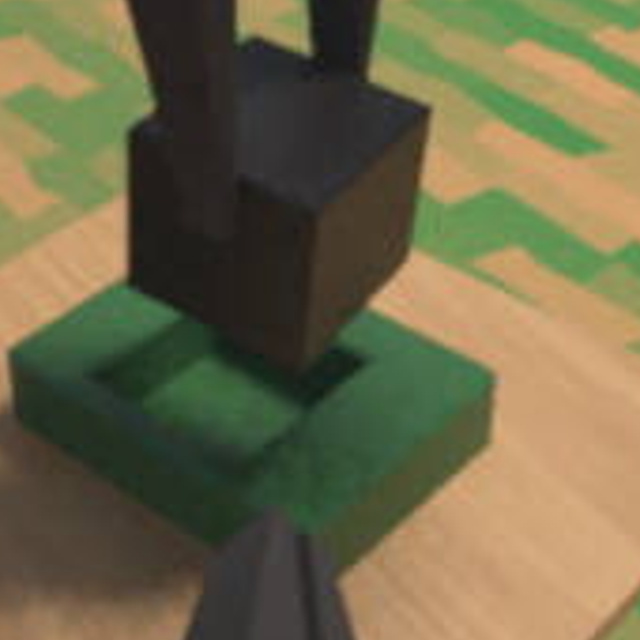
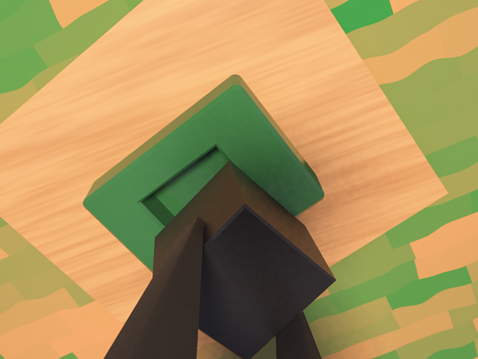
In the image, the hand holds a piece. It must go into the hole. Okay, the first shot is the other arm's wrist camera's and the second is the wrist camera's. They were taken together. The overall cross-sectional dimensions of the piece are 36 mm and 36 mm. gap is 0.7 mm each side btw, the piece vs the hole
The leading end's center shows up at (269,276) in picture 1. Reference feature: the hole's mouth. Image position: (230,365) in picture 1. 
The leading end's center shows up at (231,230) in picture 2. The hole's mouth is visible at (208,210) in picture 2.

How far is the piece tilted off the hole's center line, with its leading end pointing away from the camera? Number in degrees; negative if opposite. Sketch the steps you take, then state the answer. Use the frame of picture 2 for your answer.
If it were straight, the piece would be seen about 31° from end-on
It's seen about 28° from end-on
Its tail end leans 31 - 28 = 3° toward the camera, so its leading end points away from the camera
So: 3
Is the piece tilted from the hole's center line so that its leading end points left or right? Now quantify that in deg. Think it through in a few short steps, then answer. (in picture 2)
Leading end at (231,230)
30 mm back along its center line: (243,279)
If it were straight, that would be at (233,285)
The difference has a component of 10.5 px right
At about 3.56 px/mm, that's 10.5 / 3.56 = 2.9 mm
Its tail end leans asin(2.9 / 30) = 6° that way, so its leading end points left
So: 6° left
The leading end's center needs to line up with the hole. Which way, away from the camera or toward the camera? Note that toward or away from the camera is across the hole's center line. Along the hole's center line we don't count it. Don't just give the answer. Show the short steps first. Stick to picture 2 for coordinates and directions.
Picture 2: leading end at (231,230), hole at (208,210)
Picture 1: leading end at (269,276), hole at (230,365)
Let g be the gap along the axis, d the offset away from picture 2's camera, and s the offset to the right in picture 2
s ≈ 8.3 mm
In picture 2 it looks 6.5 mm out along the axis: 0.48 g + 0.88 d - 0.04 s = 6.5
In picture 1 it looks 15.4 mm out along the axis: 0.77 g - 0.09 d - 0.63 s = 15.4
Solving: g = 26.0 mm, d = -6.4 mm
So: Away
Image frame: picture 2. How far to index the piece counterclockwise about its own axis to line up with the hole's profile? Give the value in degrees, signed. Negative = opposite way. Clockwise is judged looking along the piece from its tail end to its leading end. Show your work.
Across its leading end, its midline runs from (196,264) to (266,194)
Matched to the hole, that would run from (191,260) to (271,199)
So it's rolled about 8° counterclockwise
So: -8
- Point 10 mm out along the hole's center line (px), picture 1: (228,323)
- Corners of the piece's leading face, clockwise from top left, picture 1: (131,289), (242,191), (402,264), (299,373)
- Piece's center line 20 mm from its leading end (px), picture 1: (276,187)
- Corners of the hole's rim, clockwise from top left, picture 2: (140,203), (216,147), (274,216), (201,266)
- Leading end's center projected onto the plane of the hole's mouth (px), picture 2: (229,195)
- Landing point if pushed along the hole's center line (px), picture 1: (270,389)
